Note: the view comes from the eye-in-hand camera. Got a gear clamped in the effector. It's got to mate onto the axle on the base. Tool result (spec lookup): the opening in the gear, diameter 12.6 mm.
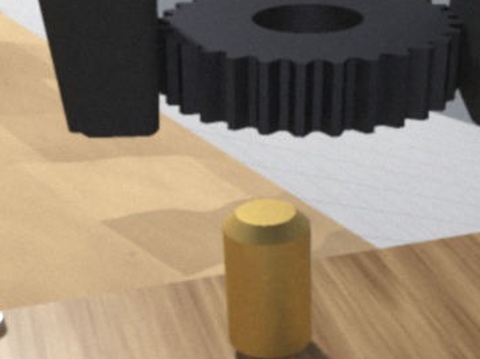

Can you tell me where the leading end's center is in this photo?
(305, 83)
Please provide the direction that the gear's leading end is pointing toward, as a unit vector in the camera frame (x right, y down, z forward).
[0.03, 0.89, 0.45]
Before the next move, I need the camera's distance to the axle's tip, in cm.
14.4 cm
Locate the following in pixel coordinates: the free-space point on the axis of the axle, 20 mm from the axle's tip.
(260, 73)
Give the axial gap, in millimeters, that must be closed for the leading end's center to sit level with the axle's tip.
23.2 mm
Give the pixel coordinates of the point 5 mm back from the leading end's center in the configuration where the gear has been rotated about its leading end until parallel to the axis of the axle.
(305, 41)
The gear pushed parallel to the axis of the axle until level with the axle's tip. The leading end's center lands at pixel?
(308, 259)
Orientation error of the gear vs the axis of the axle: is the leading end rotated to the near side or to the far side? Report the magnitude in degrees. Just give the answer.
near side, 1°
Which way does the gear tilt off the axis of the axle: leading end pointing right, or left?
left
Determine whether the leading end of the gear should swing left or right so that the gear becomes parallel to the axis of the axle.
right
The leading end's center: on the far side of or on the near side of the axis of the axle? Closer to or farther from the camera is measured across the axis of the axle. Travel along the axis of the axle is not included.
near side
